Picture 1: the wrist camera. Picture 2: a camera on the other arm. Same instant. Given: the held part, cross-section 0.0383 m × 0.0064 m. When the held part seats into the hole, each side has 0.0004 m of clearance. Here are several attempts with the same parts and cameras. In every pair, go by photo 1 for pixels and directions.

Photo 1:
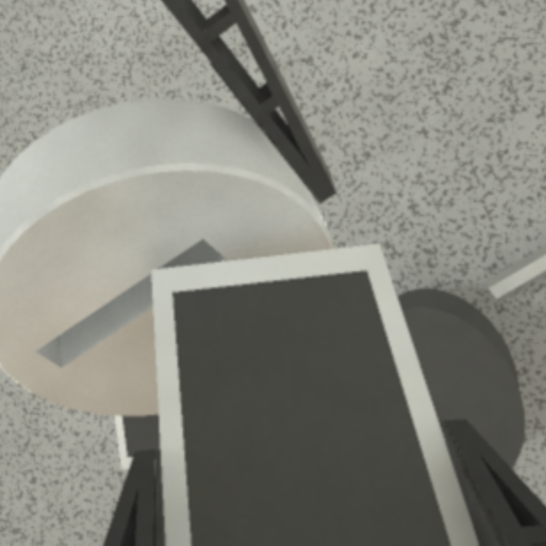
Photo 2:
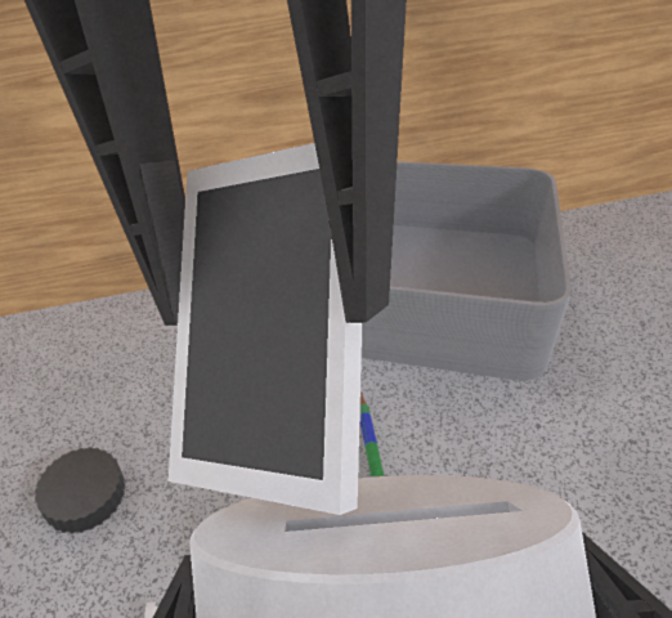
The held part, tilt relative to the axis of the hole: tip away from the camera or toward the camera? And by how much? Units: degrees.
Toward, 4 deg
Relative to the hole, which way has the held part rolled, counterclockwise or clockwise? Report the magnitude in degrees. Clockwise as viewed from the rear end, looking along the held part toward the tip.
Clockwise, 30 deg

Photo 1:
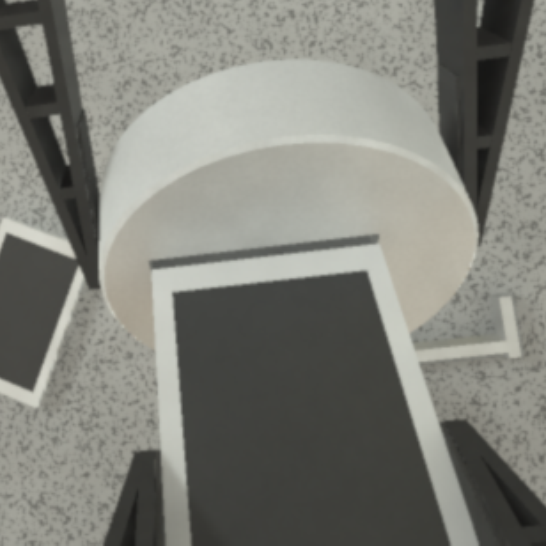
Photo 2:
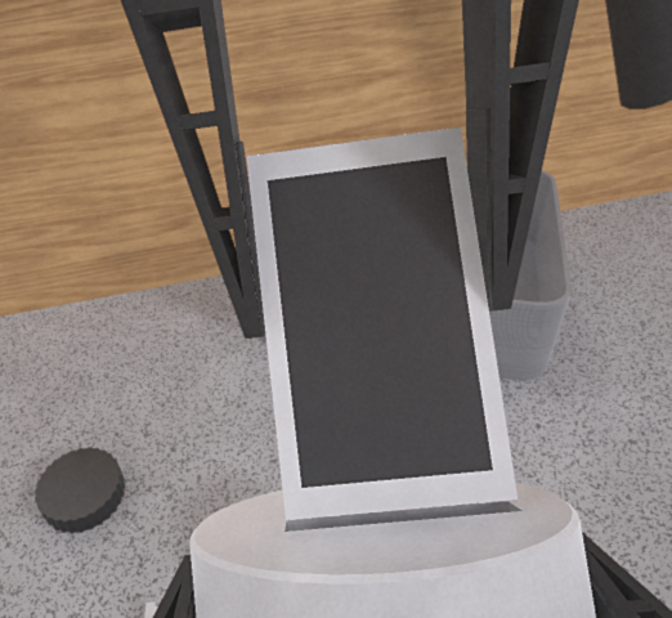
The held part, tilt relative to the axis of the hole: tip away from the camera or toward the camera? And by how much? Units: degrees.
0 deg
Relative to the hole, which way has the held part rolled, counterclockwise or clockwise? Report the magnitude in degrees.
0 deg

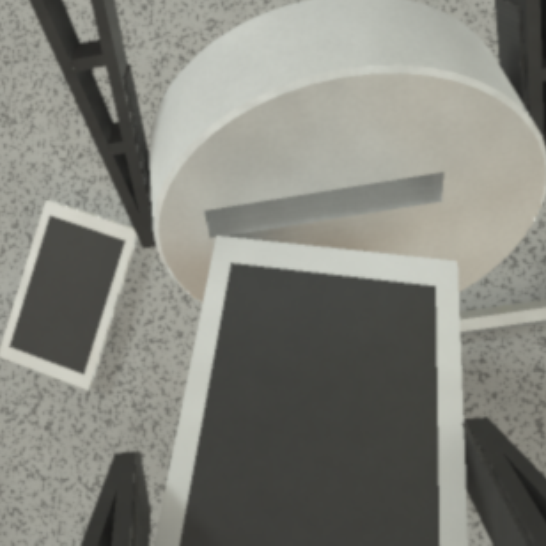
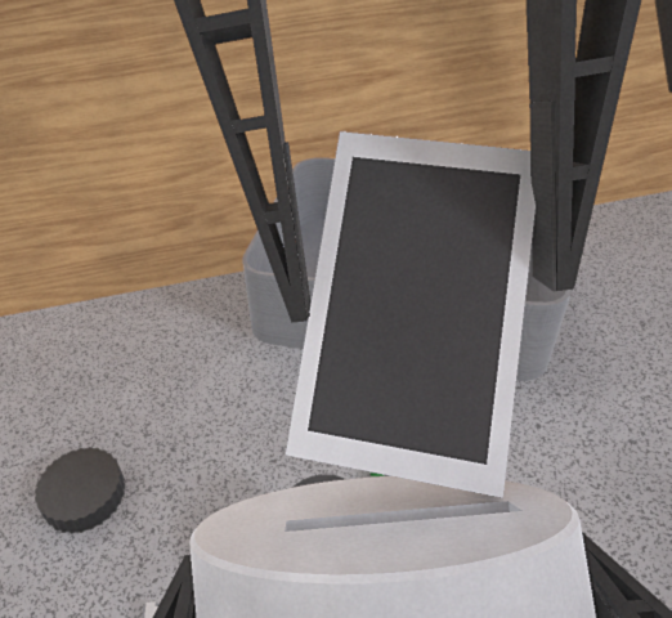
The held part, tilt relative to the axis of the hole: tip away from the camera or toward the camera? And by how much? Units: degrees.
Toward, 2 deg
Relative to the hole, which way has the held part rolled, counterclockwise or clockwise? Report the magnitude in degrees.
Clockwise, 3 deg
